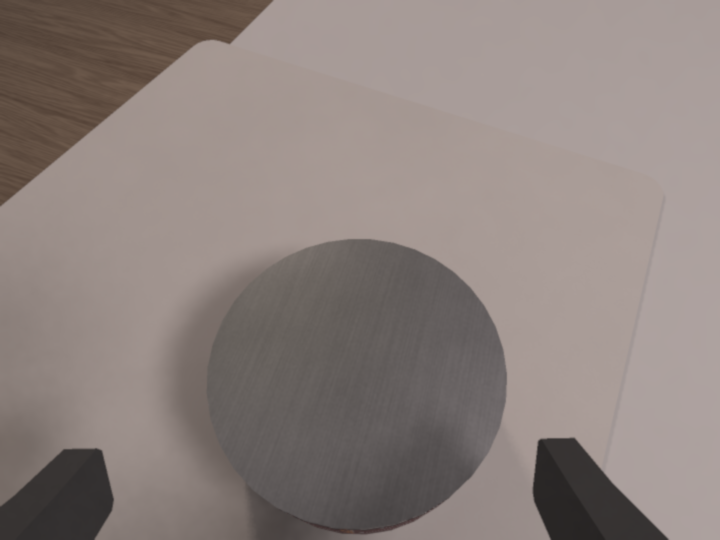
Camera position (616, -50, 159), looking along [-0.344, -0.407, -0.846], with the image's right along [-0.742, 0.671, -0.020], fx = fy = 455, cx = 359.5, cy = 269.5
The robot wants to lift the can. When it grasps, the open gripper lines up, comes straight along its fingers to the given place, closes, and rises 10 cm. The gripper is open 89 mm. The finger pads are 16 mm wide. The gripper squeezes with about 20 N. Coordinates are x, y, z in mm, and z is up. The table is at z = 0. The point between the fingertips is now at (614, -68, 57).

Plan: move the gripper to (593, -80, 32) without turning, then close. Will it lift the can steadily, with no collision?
Yes
